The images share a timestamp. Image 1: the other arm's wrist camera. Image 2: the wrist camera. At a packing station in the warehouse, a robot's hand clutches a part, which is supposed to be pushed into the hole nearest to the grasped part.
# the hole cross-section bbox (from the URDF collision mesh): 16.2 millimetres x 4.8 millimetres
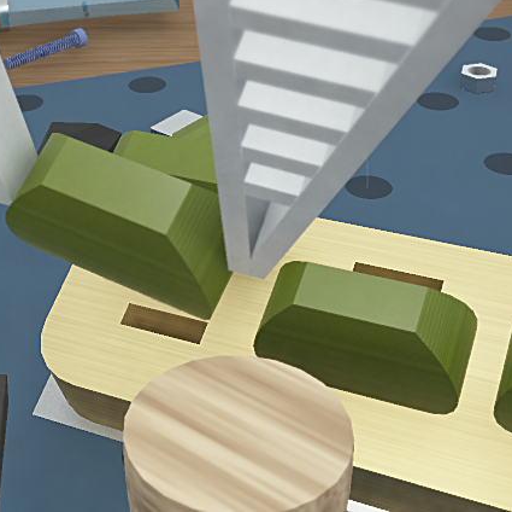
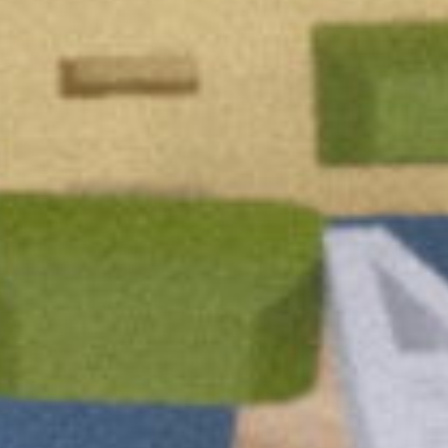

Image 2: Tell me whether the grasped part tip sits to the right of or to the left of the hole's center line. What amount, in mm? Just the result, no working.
right, 5 mm
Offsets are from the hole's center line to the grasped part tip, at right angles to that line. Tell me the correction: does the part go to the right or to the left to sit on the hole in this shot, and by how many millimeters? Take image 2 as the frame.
To the left, 5 millimeters
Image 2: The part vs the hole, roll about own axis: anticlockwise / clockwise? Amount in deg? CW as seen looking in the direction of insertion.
clockwise, 6°
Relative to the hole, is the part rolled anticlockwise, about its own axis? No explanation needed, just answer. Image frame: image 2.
no
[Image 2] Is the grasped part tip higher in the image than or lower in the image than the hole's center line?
lower
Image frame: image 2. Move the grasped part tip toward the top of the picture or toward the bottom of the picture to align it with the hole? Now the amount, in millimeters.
up, 7 mm
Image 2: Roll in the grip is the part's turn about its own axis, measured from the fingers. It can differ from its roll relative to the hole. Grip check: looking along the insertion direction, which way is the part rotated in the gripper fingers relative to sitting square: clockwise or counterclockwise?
Clockwise
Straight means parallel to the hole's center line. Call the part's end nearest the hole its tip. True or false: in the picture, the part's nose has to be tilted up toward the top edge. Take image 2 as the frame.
False
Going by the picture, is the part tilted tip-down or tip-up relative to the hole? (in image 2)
tip-up
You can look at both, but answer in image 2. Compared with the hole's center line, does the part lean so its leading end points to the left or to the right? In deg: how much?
left, 9°
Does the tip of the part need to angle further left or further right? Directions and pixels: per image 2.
Further right
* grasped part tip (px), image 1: (145, 288)
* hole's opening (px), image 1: (163, 323)
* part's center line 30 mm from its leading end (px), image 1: (122, 206)
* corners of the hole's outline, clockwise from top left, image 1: (129, 302), (208, 322), (199, 344), (119, 324)
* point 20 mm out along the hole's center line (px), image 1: (142, 265)
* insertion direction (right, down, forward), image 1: [0.23, 0.60, 0.77]
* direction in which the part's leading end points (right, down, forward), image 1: [0.15, 0.46, 0.87]
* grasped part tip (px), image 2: (139, 196)
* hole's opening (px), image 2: (128, 76)
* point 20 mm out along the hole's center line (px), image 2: (96, 112)
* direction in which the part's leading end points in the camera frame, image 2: [-0.02, -0.34, 0.94]
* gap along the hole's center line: 26 mm
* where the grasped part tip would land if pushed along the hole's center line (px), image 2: (176, 139)
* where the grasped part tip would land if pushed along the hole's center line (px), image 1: (174, 364)
